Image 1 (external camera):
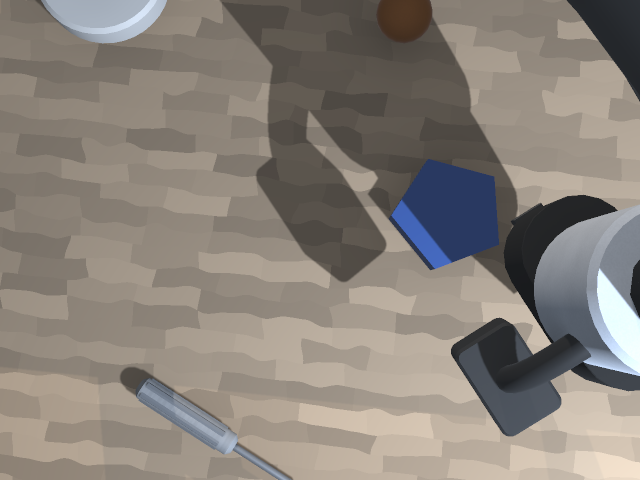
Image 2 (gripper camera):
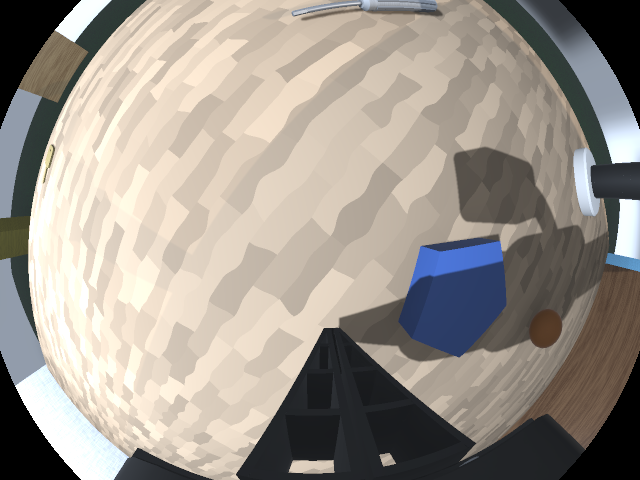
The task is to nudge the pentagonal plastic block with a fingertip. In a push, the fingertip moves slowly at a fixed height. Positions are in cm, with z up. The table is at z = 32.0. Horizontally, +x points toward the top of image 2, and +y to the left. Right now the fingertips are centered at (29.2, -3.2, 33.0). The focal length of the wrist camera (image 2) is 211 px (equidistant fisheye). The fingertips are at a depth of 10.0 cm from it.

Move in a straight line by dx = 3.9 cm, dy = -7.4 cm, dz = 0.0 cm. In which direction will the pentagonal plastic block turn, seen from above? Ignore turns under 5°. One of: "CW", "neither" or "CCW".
CW
